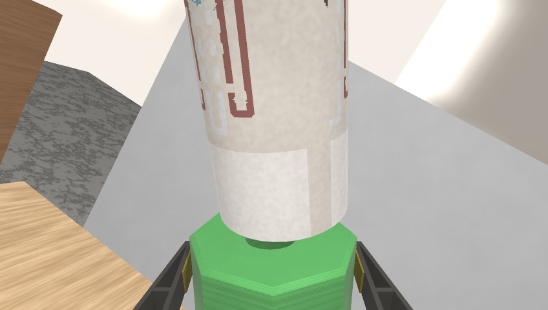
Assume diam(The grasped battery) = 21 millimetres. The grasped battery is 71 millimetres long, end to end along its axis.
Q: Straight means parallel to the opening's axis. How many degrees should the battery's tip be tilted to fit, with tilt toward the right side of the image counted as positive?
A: -5°
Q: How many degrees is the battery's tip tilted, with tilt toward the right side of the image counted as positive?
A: 5°
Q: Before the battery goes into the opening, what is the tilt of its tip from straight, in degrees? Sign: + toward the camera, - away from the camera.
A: -5°
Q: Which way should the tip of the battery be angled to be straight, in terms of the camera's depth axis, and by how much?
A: Toward the camera, 5°
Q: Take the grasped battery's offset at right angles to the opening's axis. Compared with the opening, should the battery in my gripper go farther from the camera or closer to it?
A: It should go farther from the camera.
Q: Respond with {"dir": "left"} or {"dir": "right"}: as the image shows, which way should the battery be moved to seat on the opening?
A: {"dir": "left"}
